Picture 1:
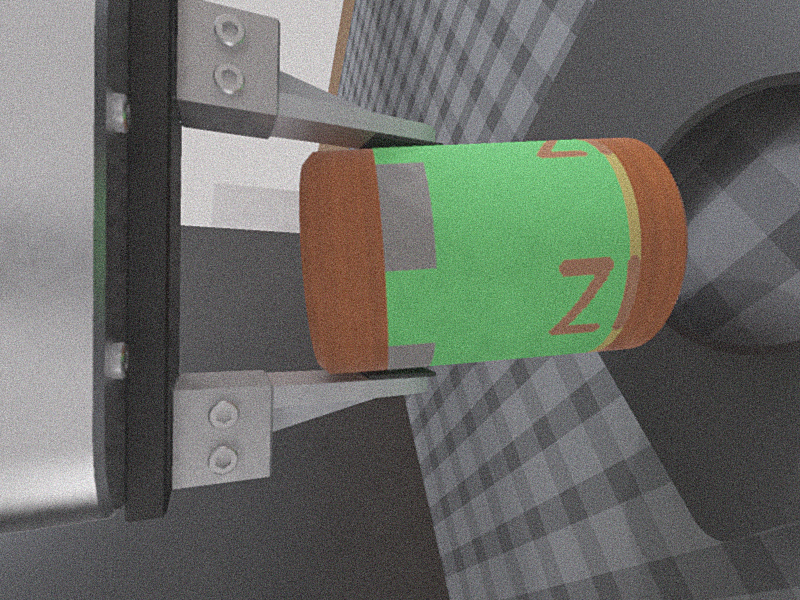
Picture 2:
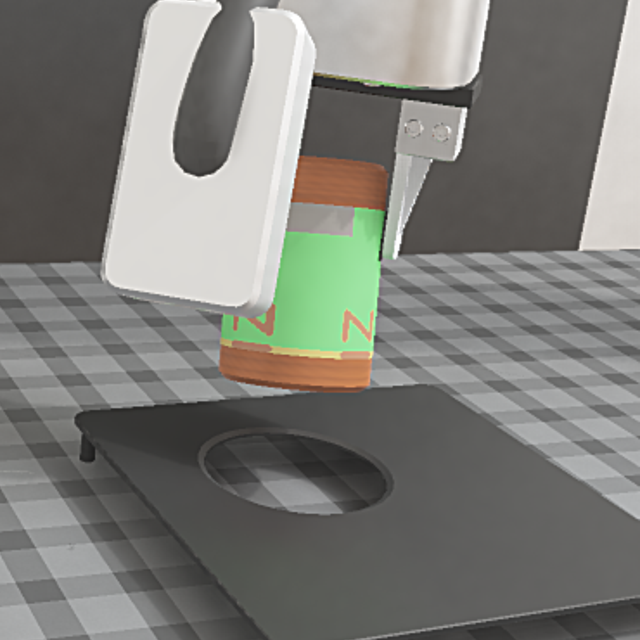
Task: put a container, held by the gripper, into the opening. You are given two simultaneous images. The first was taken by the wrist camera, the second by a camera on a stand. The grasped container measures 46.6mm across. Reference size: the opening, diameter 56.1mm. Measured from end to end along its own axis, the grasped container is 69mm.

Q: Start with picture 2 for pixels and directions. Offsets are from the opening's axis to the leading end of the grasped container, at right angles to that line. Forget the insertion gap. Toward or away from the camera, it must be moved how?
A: Toward the camera

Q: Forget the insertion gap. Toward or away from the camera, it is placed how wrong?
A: Too far away from the camera

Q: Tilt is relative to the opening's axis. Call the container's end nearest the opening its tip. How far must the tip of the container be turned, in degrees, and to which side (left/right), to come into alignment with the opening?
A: 3 degrees, left

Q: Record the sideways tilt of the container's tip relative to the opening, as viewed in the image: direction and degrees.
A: Right, 3°

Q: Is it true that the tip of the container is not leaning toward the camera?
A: No

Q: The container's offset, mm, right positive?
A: -4 mm

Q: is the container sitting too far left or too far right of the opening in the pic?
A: too far left
